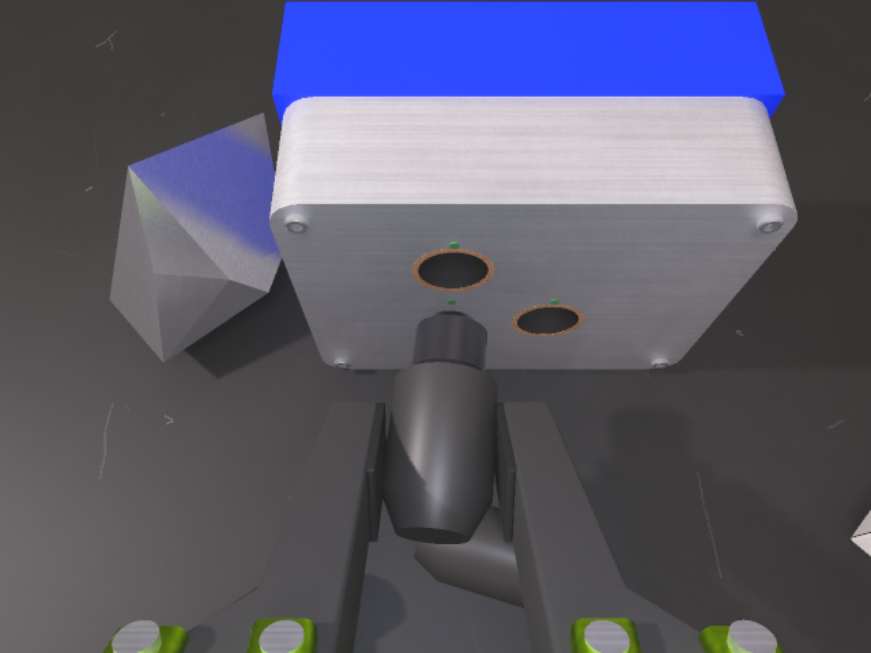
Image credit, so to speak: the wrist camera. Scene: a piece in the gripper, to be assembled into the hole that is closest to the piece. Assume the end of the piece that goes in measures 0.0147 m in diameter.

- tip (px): (452, 323)
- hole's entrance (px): (453, 271)
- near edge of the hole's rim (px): (452, 252)
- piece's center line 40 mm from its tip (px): (434, 518)
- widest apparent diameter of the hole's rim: 70 px
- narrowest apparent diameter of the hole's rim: 36 px
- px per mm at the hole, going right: 4.7
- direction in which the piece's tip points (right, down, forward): [0.09, -0.87, 0.48]
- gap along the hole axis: 11.9 mm
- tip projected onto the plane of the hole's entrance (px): (451, 273)
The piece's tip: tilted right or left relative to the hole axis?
right
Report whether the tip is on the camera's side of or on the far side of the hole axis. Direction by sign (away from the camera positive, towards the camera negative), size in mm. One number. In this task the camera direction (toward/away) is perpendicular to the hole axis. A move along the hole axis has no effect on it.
+1.0
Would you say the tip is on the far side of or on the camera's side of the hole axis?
far side
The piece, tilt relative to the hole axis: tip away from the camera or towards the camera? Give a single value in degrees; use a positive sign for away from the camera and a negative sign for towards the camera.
+3.1
